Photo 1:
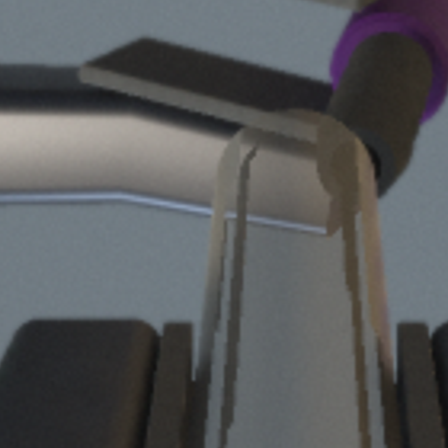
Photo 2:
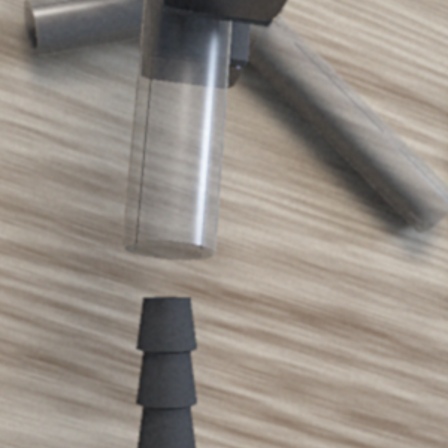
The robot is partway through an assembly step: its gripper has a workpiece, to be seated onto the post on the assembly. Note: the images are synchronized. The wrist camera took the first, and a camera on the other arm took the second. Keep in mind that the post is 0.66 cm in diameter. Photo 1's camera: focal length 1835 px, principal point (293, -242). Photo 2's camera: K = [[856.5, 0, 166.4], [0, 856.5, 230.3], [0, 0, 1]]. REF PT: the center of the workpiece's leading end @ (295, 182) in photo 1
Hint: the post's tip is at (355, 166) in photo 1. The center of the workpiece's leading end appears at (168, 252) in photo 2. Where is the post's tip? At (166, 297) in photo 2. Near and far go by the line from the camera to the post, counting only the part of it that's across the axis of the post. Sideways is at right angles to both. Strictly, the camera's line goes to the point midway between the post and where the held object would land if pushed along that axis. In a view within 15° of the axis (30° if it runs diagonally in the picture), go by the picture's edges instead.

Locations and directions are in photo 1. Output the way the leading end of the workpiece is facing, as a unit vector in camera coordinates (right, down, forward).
[0.00, -0.19, 0.98]

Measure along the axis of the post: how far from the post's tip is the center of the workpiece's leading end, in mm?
4.8 mm

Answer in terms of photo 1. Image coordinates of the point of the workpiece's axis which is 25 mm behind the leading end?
(295, 396)

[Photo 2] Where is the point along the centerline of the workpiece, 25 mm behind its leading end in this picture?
(186, 28)

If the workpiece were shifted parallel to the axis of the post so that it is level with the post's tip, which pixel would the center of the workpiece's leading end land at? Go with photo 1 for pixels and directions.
(306, 159)

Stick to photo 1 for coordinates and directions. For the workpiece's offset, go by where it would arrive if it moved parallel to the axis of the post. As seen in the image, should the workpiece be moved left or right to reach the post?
Right

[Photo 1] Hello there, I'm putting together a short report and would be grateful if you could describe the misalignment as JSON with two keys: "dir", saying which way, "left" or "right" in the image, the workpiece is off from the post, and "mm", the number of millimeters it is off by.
{"dir": "left", "mm": 3.1}

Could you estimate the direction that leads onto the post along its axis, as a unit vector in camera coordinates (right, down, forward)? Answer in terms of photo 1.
[0.15, -0.09, 0.99]

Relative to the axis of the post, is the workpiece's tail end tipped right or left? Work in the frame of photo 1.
Right

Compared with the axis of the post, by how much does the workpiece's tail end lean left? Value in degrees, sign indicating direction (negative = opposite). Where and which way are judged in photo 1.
-10

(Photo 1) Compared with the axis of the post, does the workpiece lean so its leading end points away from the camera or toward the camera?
Toward

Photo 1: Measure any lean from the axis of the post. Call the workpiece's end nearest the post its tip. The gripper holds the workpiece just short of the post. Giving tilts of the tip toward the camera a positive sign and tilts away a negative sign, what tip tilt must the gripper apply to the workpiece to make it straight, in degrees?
-2°

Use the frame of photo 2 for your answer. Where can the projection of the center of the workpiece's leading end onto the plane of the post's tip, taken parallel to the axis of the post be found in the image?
(168, 298)

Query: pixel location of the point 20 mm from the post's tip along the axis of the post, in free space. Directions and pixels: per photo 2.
(167, 112)

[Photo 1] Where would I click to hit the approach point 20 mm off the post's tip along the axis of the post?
(313, 280)
